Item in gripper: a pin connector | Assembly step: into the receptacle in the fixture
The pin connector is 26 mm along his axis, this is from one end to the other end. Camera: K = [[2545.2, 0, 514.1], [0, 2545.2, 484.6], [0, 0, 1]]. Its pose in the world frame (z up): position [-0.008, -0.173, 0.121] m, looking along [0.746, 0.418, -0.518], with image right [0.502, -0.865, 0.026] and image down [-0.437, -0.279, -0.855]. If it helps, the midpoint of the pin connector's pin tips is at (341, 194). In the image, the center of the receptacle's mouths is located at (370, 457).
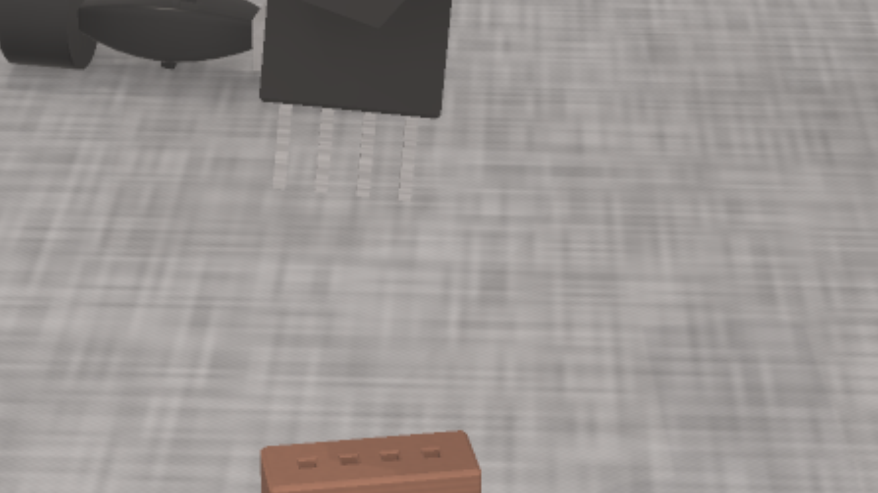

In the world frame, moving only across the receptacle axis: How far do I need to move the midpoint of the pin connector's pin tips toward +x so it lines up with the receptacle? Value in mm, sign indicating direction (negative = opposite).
-8.2
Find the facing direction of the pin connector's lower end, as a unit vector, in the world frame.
[-0.34, -0.11, -0.93]
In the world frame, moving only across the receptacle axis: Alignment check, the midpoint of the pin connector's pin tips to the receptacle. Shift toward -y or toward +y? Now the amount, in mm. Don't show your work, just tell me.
8.1 mm -y
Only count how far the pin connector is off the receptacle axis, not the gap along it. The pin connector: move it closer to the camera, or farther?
Closer
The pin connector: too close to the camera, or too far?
Too far
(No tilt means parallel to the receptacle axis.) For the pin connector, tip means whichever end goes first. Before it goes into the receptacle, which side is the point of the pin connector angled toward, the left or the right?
It's angled toward the left.
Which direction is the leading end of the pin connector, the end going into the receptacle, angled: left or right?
left
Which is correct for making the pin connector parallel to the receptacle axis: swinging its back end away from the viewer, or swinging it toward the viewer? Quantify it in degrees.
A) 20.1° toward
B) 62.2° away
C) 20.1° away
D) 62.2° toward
A
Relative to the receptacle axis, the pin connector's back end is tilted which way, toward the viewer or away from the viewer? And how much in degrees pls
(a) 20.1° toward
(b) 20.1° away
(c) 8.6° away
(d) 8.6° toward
b
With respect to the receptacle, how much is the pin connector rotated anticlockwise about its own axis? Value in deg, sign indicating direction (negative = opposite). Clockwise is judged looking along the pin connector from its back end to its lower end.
-8.4
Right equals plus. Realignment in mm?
2.2 mm
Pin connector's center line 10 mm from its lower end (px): (352, 74)
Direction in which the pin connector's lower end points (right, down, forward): [-0.10, 0.98, 0.19]
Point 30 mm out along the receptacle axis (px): (368, 125)
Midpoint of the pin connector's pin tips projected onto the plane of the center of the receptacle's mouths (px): (343, 391)
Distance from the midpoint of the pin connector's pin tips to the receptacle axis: 11.6 mm
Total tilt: 20.9°
